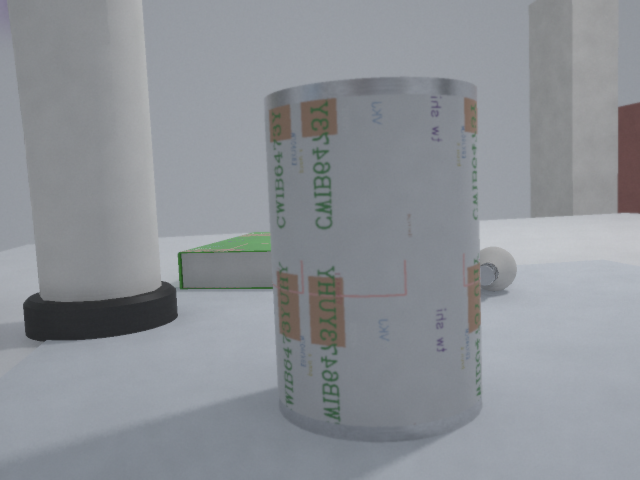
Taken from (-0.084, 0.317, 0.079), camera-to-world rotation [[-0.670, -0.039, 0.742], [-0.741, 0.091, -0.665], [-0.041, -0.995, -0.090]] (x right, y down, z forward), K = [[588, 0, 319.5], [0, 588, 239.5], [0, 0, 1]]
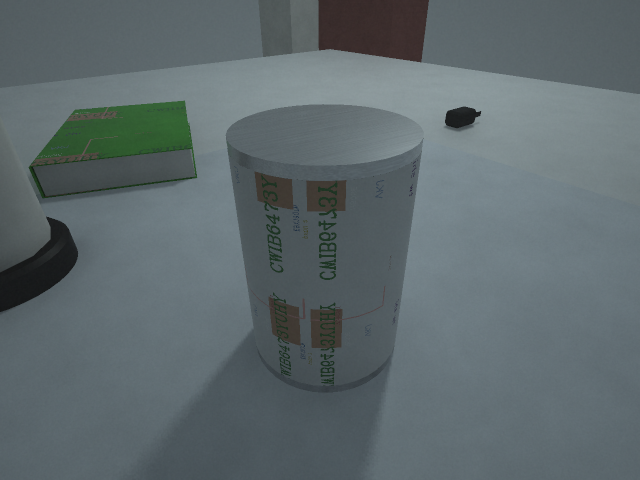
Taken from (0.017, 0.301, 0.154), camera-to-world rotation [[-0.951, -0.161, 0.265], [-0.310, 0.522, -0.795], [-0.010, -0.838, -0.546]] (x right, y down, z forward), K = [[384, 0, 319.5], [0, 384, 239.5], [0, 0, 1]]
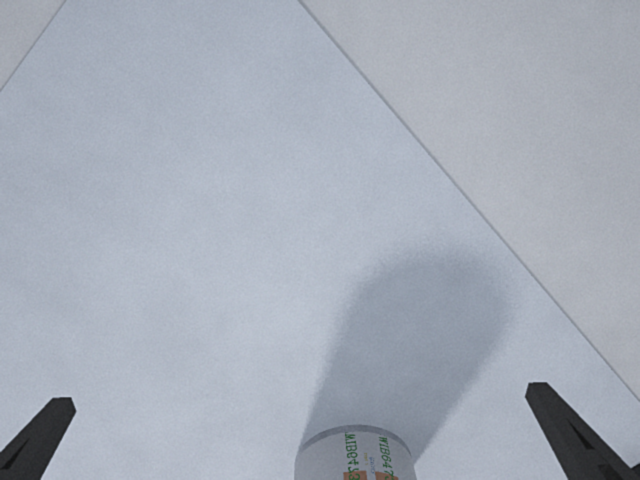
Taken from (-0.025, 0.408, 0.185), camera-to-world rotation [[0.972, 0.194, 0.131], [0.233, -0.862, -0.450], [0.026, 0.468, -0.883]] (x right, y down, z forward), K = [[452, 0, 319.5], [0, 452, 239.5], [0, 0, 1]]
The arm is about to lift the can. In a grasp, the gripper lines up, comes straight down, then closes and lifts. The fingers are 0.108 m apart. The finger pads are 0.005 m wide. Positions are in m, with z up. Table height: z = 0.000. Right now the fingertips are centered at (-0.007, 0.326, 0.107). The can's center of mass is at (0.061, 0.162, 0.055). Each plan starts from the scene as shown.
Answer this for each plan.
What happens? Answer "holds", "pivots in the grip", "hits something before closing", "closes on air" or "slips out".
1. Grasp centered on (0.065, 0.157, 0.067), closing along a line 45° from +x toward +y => holds
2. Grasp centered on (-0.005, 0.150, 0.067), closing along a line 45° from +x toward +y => hits something before closing
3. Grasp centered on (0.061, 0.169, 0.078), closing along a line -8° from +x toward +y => holds
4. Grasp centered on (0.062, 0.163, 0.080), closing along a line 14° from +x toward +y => holds
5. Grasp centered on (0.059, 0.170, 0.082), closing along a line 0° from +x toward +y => holds
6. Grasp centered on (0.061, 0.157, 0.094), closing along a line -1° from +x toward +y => holds
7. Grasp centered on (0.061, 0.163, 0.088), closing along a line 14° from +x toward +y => holds
